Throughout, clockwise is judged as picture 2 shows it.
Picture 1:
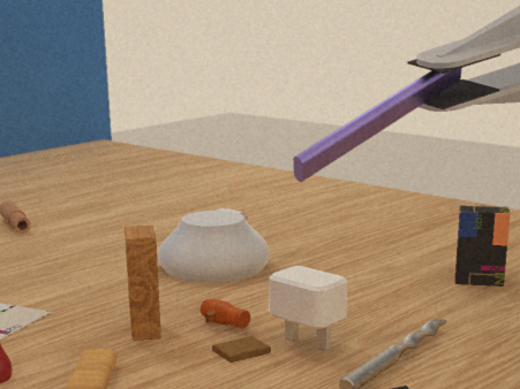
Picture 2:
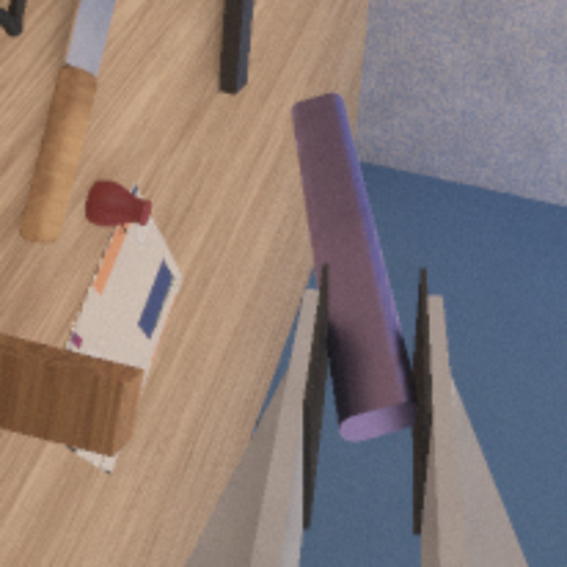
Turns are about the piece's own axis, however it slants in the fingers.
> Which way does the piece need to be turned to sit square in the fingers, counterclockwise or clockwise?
clockwise

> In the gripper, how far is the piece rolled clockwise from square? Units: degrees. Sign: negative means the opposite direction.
-15.5
